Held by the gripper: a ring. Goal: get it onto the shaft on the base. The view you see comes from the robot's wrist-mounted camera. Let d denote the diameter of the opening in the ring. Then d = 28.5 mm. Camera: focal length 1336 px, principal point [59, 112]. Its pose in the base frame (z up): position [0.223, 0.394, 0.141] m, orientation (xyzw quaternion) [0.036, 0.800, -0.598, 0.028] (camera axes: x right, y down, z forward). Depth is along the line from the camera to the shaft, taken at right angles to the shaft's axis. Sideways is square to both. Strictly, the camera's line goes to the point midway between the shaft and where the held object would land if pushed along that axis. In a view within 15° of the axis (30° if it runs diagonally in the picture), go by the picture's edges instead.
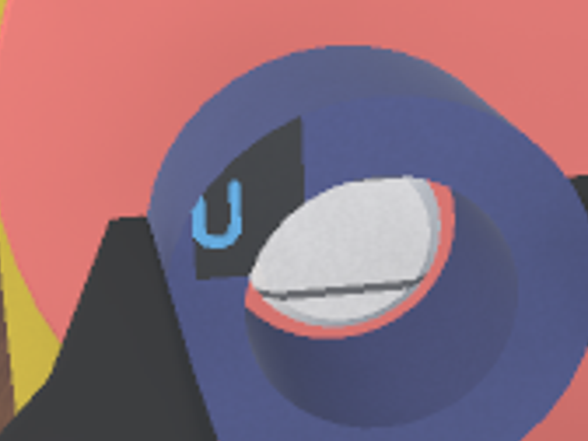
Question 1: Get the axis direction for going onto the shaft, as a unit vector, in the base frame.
[0.00, -1.00, 0.00]
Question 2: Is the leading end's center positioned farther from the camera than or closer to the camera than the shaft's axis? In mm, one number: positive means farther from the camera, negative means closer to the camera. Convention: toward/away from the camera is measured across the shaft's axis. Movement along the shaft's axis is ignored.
-2.9
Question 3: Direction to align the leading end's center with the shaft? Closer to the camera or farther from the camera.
farther
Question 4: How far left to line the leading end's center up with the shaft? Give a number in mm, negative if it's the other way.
-0.1
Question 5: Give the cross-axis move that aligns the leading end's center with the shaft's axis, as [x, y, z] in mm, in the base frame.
[-1.4, 0.0, -2.5]
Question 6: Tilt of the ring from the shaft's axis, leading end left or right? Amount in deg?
0 degrees
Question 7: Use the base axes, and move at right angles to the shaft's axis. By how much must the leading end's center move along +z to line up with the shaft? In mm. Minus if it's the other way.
-2.5
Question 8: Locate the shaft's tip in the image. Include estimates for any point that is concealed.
[343, 240]
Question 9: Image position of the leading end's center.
[335, 229]
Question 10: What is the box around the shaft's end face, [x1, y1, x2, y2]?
[256, 157, 429, 319]
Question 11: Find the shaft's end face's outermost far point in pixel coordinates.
[384, 307]
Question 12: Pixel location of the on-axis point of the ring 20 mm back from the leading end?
[377, 299]
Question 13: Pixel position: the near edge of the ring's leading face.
[241, 74]
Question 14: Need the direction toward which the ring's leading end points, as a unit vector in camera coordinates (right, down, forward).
[-0.02, -0.28, 0.96]
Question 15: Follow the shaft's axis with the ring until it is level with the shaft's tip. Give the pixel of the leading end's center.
[330, 221]
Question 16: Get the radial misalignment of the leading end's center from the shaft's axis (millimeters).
2.9 mm
